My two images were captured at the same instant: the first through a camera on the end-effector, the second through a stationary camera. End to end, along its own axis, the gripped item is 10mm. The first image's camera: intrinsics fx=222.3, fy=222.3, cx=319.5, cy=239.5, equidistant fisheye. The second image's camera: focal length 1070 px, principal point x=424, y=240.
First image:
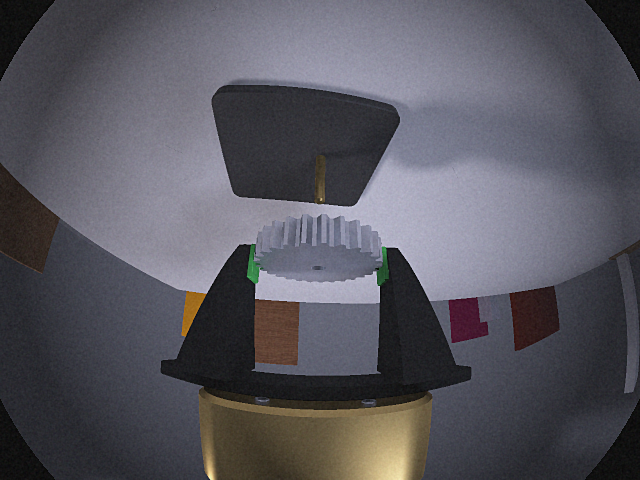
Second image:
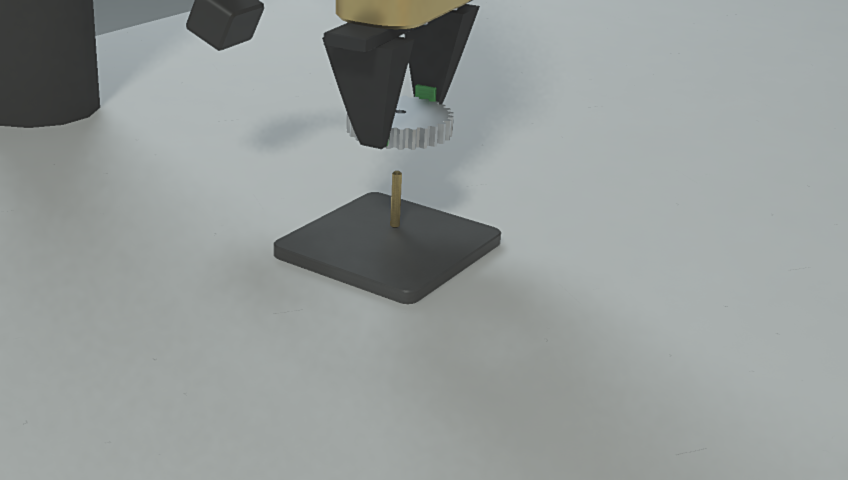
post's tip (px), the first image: x=319, y=202
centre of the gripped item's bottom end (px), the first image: x=318, y=245
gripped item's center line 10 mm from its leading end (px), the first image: x=318, y=267
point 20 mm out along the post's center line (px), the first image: x=318, y=241
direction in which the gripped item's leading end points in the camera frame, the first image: [0.02, -0.91, 0.41]
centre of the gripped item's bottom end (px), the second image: x=399, y=131
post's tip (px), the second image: x=397, y=171
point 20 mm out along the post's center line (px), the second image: x=398, y=133
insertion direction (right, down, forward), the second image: [-0.05, 0.90, 0.43]
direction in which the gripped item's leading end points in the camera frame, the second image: [-0.05, 0.90, 0.43]
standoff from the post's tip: 21.5 mm
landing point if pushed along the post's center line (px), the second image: x=397, y=171
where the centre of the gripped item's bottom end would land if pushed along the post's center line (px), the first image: x=319, y=203
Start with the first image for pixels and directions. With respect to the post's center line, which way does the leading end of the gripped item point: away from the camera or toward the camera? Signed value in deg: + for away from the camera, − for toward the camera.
0
